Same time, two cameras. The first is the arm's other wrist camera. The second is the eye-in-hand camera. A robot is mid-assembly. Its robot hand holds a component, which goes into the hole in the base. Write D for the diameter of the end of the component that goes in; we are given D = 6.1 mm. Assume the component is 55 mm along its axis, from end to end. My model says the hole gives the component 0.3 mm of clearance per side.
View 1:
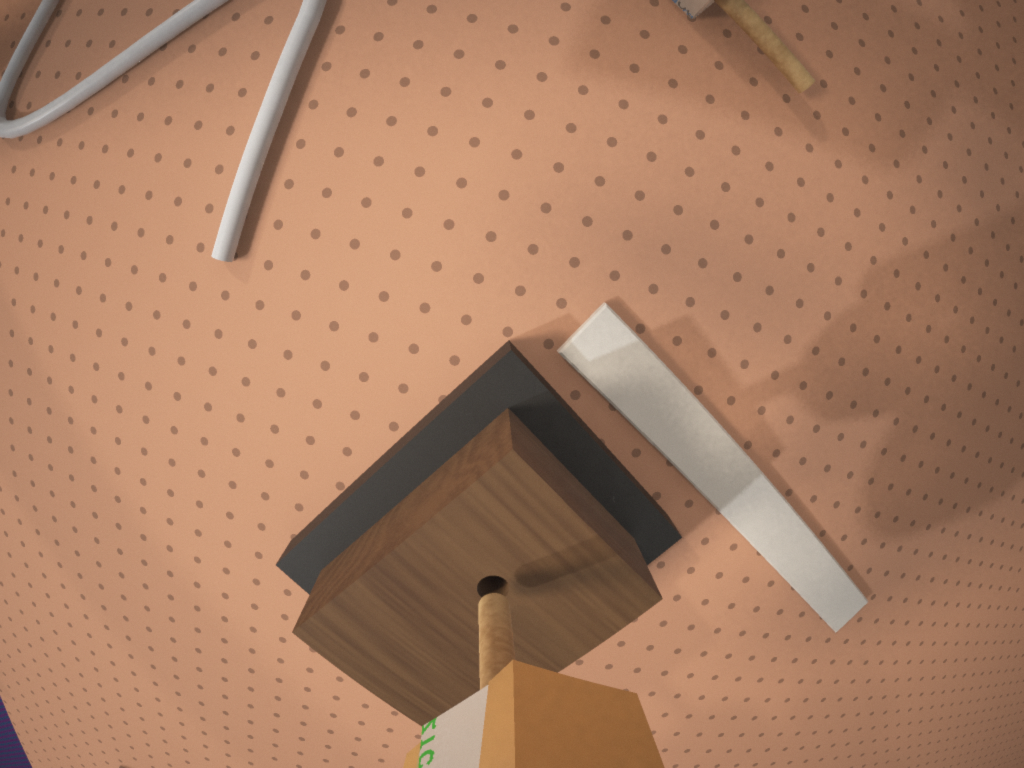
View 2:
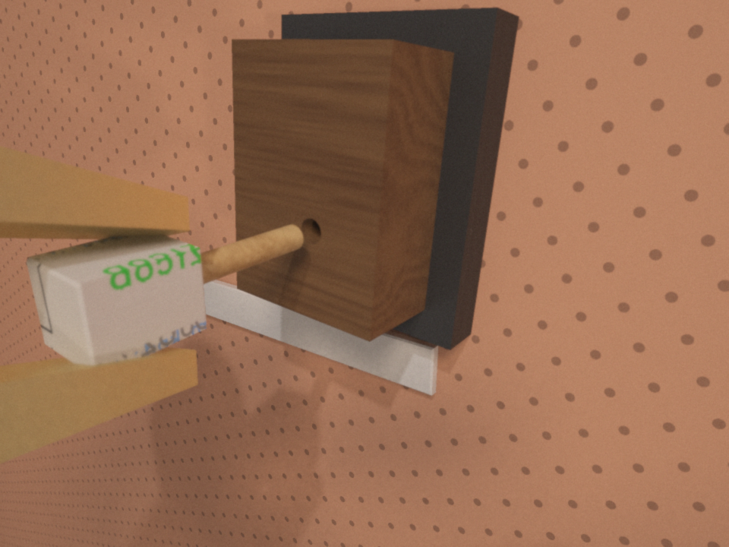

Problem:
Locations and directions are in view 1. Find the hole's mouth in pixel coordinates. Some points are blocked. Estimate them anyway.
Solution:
[493, 588]
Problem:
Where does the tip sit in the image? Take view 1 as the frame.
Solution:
[494, 605]
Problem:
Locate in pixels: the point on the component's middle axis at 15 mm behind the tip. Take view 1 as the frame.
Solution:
[497, 653]
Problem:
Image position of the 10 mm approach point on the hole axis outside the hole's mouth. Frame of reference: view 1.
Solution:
[493, 618]
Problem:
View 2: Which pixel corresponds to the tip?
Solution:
[293, 236]
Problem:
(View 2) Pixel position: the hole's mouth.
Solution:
[310, 231]
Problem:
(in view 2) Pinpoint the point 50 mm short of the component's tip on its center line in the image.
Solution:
[87, 308]
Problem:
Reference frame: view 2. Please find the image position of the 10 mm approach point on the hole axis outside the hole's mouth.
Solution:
[282, 238]
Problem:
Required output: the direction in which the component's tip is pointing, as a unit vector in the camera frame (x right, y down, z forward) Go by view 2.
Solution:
[0.58, -0.29, 0.76]
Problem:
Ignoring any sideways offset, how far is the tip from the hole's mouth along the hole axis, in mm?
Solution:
6.2 mm
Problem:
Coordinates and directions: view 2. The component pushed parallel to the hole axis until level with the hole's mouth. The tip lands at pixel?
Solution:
[311, 232]
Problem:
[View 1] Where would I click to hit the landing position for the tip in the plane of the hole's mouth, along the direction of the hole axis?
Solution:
[493, 587]
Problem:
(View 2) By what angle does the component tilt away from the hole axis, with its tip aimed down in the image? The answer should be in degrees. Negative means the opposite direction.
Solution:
-3
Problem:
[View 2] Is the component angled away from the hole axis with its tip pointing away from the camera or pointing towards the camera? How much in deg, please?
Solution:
0°
